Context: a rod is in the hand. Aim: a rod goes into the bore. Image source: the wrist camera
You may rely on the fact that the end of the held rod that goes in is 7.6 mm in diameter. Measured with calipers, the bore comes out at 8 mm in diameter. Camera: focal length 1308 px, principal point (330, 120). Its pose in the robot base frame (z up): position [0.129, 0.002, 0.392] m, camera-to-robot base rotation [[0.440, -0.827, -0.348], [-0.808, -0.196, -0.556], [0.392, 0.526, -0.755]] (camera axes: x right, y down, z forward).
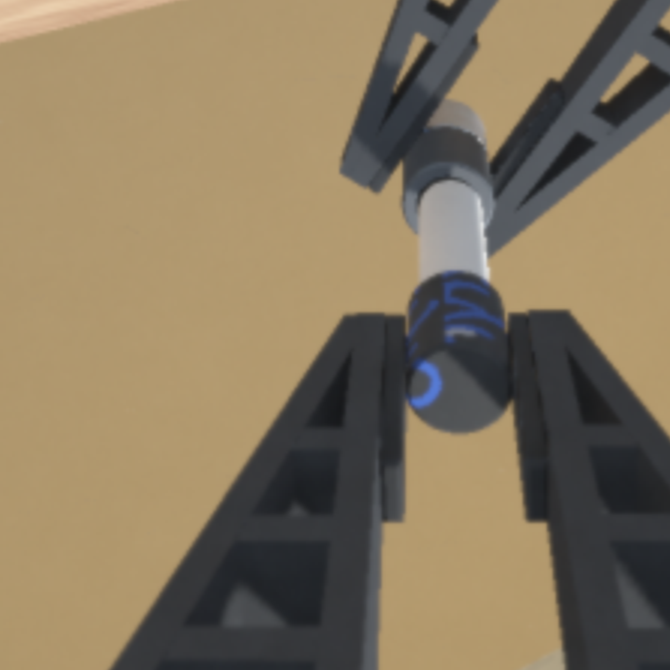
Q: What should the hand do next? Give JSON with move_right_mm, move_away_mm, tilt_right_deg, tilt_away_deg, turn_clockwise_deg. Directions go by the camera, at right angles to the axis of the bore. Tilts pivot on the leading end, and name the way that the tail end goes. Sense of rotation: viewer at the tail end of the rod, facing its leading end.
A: {"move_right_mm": -0.3, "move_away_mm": 1.2, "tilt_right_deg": 0, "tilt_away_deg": 0, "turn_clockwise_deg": 0}
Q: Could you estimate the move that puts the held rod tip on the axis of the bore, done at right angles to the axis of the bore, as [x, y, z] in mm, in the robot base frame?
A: [-1.2, -0.3, 0.2]
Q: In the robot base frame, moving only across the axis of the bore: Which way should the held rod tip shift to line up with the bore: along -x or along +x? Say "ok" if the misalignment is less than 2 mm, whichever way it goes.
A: ok
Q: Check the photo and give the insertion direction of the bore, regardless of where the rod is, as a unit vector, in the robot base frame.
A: [0.00, -0.50, -0.87]
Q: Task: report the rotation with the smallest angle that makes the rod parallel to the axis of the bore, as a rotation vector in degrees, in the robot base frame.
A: [0, 0, 0]
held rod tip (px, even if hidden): (450, 205)
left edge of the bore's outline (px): (415, 206)
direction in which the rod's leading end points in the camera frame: [0.06, -0.36, 0.93]
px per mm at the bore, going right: 8.0
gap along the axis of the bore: 3 mm
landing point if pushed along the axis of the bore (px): (449, 196)
